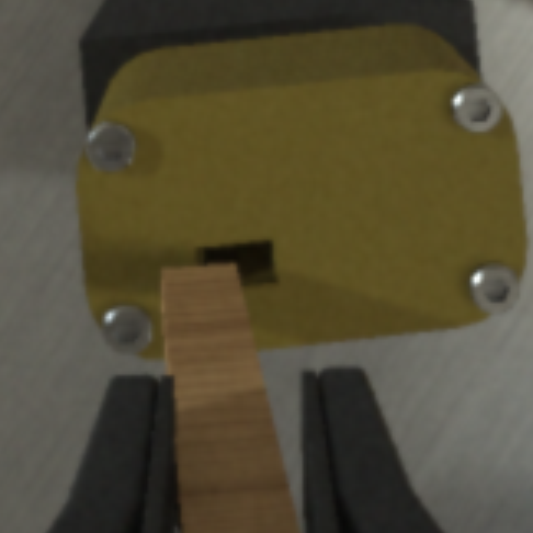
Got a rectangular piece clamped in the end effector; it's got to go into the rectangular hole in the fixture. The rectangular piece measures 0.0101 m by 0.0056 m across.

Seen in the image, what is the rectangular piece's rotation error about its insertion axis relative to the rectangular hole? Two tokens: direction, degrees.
clockwise 4

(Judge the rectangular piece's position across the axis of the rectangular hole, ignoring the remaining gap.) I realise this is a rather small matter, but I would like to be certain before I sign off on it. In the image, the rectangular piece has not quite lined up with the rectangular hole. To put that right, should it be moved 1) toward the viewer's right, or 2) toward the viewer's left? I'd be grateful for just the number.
1

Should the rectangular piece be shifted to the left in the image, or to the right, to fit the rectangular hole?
It should be shifted to the right.

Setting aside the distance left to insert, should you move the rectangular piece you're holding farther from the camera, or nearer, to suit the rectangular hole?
Nearer

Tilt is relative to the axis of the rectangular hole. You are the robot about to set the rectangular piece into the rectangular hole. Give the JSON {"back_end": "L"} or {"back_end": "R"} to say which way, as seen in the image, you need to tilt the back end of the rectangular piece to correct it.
{"back_end": "L"}

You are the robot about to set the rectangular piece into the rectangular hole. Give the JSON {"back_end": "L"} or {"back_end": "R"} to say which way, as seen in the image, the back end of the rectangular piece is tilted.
{"back_end": "R"}

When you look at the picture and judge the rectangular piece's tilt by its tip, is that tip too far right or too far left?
The tip is too far left.
